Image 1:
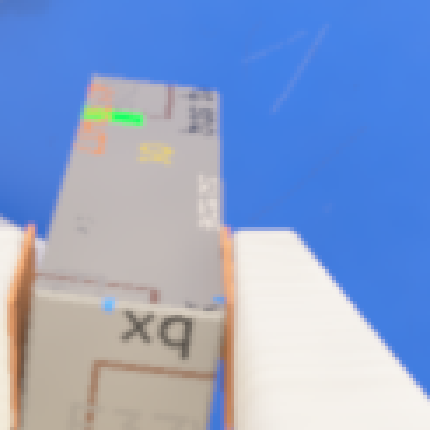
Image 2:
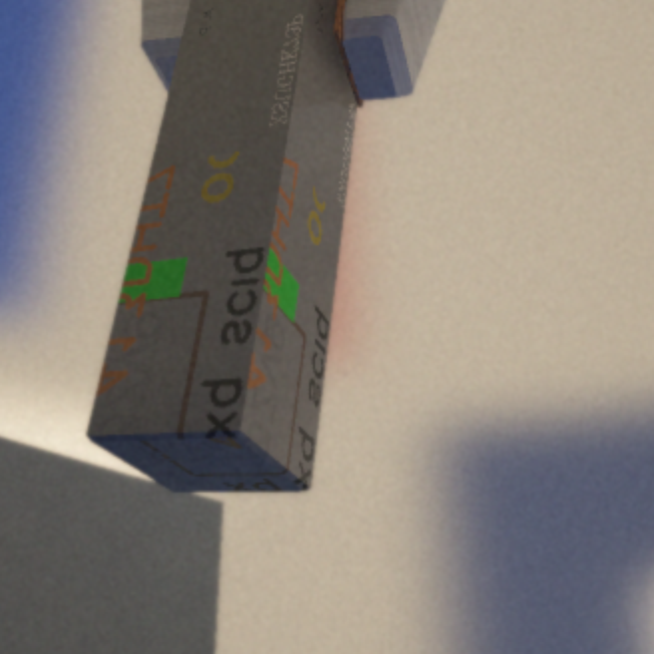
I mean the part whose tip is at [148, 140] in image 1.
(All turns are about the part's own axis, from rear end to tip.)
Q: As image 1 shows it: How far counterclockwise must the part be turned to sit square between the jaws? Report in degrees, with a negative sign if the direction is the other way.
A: 7

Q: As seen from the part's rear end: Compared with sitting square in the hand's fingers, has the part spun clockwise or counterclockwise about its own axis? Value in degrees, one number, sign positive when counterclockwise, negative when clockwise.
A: -7

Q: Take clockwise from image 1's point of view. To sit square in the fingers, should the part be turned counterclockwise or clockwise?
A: counterclockwise
